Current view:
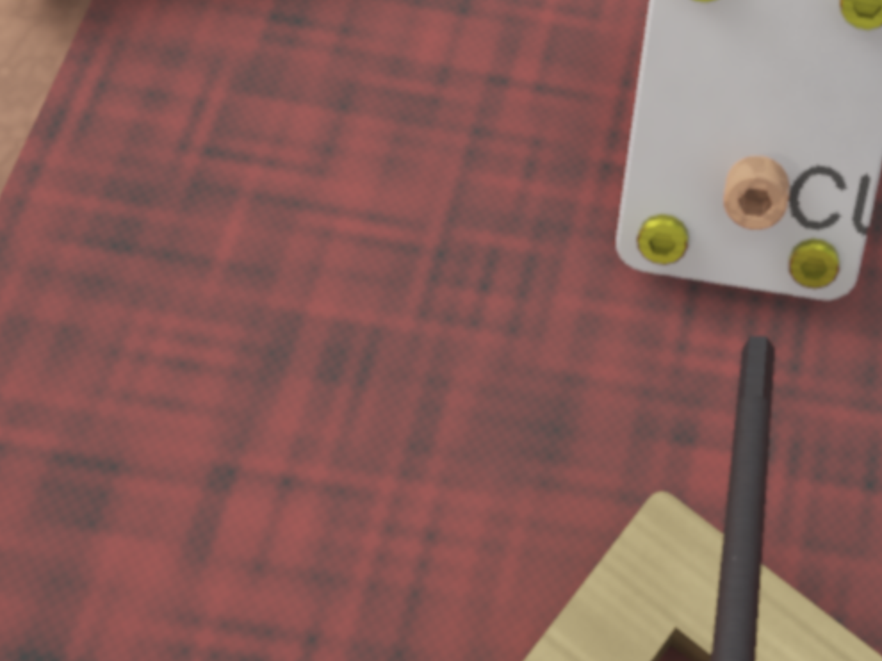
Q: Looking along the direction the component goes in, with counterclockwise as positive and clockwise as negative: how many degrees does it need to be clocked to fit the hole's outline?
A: -10°
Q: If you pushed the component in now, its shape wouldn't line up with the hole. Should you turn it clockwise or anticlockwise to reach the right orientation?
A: Turn it clockwise.
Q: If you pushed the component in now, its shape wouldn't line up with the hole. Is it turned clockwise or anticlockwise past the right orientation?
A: It's turned anticlockwise past it.
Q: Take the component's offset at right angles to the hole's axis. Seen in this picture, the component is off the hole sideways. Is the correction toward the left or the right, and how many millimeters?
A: Toward the left, 2.0 mm
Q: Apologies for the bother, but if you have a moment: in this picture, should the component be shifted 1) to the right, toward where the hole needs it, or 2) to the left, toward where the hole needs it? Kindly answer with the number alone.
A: 2
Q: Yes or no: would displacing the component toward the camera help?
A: No
